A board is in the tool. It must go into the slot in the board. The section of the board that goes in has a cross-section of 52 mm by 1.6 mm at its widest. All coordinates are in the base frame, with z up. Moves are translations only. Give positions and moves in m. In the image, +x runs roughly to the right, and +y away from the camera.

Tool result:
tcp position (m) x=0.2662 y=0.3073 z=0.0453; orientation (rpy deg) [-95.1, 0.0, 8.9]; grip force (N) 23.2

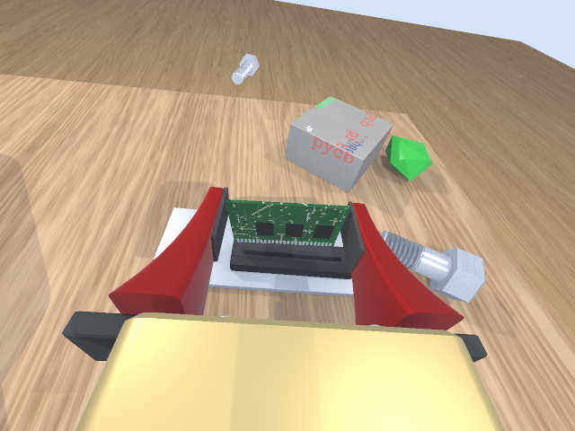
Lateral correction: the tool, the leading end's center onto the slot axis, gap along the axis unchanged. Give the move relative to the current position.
x=0.0069 y=-0.0023 z=0.0000
